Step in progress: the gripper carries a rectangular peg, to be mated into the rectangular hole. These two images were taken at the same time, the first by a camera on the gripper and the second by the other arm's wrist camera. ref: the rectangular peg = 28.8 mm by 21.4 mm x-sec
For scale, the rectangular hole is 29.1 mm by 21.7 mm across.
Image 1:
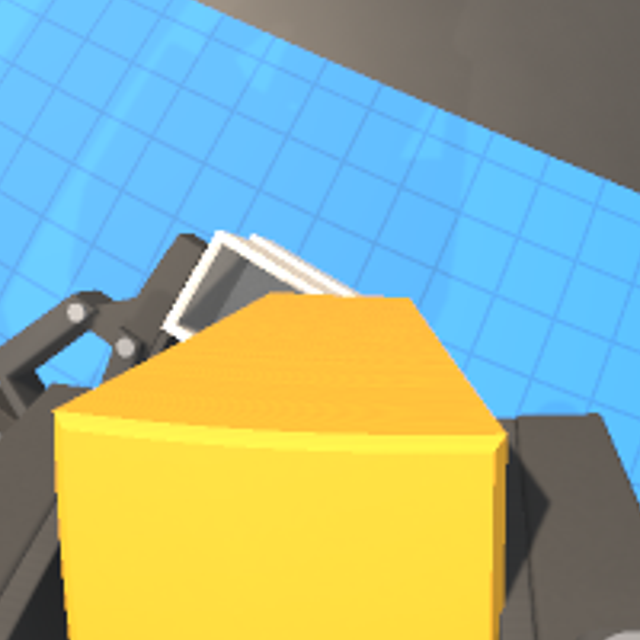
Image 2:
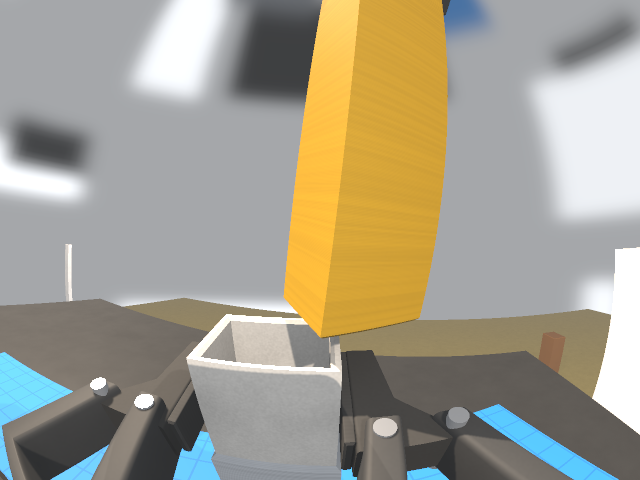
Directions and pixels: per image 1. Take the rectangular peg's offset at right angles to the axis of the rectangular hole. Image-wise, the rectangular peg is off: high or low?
Low
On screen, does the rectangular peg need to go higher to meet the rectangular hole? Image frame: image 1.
Yes
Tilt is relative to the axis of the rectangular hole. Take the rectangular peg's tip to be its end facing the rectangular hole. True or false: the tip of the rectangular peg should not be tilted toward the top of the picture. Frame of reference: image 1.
True
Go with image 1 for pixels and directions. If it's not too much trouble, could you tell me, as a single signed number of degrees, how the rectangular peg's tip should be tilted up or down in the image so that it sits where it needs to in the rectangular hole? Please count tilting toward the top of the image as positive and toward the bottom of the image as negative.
-4°
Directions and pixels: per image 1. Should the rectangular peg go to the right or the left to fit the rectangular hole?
It should go to the left.
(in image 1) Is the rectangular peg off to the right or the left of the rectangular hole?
It's off to the right.
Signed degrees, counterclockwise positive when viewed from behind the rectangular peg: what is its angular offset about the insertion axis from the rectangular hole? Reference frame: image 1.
+29
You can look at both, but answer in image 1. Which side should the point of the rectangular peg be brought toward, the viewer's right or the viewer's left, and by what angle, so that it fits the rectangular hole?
The viewer's right, 5°
